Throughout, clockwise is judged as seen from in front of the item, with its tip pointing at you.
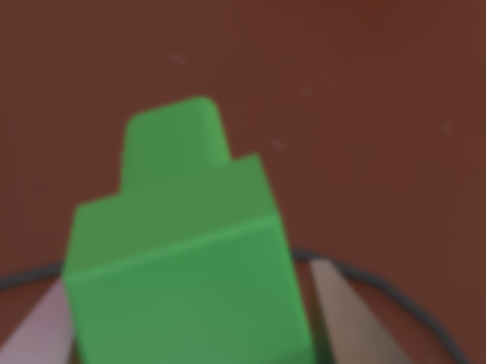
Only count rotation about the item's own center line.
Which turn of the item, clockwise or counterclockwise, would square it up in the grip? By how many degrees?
Counterclockwise, 15°
